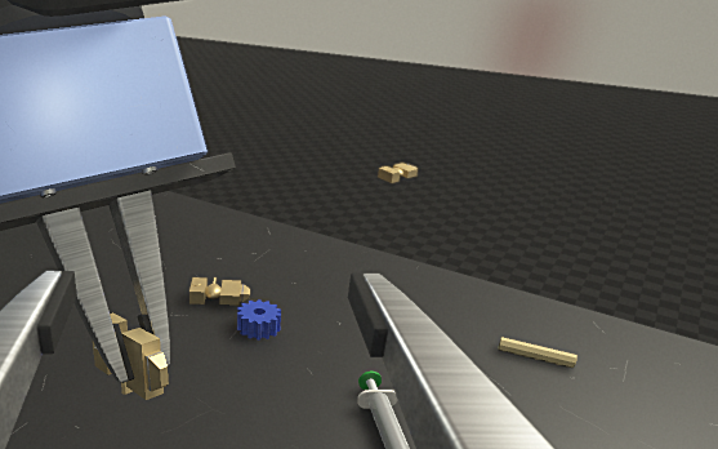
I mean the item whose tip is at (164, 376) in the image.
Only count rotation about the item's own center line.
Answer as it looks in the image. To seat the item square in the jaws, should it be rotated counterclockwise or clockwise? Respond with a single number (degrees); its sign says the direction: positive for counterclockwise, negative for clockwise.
6
